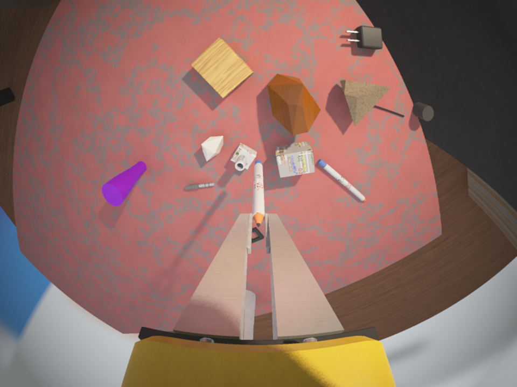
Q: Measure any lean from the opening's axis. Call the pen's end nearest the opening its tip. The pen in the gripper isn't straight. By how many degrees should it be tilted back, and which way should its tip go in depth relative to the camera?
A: 5°, tip toward the camera
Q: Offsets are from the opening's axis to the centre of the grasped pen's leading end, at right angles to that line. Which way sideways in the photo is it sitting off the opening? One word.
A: right
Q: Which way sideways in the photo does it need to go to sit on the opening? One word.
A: left
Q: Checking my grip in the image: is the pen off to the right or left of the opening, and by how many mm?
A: Right, 22.2 mm
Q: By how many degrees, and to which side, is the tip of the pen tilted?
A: 2° to the left
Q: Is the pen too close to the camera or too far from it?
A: Too close
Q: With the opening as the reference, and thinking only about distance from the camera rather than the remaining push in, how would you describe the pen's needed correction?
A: Further from the camera
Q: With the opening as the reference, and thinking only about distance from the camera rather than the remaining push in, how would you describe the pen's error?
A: Closer to the camera than the target
